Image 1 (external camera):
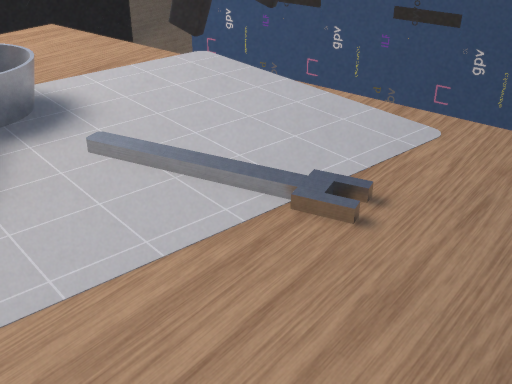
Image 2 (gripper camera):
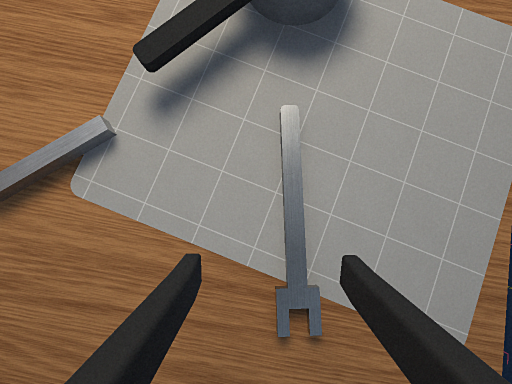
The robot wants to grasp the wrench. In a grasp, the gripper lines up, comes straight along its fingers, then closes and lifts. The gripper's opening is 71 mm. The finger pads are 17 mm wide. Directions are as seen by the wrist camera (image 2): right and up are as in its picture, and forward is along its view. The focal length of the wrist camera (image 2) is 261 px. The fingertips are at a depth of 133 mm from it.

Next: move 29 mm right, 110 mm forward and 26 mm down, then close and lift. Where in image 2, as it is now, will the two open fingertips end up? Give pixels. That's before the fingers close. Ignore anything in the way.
(257, 262) and (333, 262)

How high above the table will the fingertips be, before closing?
8 mm

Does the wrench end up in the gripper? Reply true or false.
true

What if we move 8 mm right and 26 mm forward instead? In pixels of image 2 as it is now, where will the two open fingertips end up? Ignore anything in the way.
(223, 256) and (340, 257)

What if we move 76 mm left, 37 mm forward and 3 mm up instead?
(96, 248) and (206, 249)
